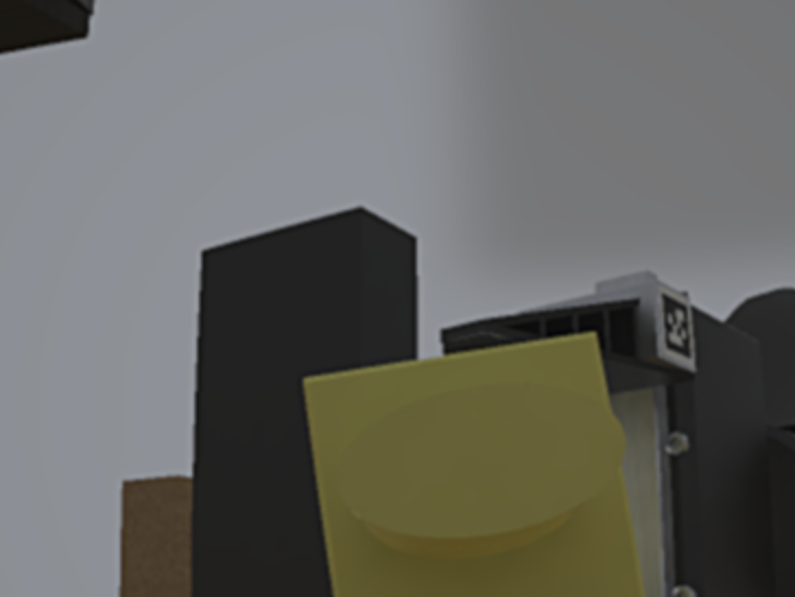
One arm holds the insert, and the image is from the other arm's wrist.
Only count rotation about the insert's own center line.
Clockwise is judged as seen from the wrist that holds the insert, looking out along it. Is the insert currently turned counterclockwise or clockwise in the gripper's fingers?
Clockwise
